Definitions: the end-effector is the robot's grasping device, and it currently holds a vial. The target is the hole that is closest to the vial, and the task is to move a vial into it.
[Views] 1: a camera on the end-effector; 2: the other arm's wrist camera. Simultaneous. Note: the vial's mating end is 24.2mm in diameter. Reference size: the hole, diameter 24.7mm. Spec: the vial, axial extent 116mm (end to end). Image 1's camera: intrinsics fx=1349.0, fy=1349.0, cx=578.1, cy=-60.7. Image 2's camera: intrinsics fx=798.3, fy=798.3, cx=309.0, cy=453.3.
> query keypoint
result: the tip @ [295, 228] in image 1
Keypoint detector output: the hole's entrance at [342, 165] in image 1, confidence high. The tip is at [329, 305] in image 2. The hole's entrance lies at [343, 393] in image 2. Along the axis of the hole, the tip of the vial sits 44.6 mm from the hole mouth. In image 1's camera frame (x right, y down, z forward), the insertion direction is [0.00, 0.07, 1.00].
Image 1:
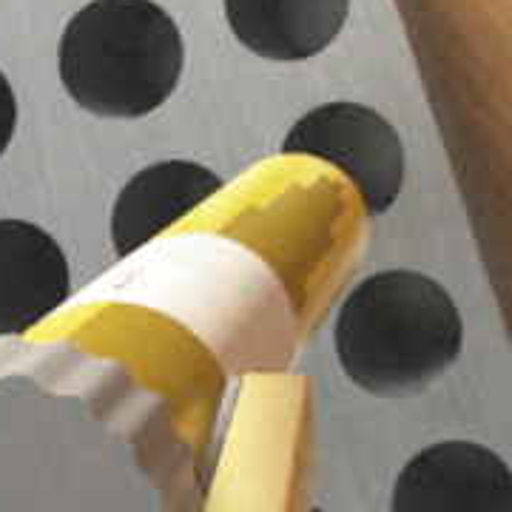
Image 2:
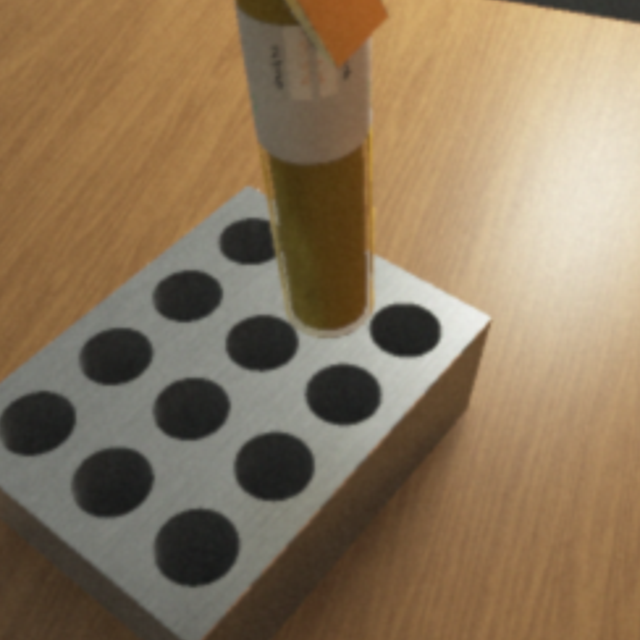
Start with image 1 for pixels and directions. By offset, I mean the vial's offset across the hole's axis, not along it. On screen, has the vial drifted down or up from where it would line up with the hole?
Down
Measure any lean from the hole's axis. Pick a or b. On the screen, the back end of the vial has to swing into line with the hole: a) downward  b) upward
b
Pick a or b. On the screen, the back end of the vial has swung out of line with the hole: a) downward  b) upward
a
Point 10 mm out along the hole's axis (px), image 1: [332, 170]
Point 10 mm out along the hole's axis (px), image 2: [344, 374]
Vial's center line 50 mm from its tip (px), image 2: [315, 152]
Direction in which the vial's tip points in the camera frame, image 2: [0.08, 0.50, 0.86]
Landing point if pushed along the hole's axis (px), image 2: [328, 402]
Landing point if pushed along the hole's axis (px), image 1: [342, 196]
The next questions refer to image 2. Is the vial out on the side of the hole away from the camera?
No
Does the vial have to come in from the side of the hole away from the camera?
No
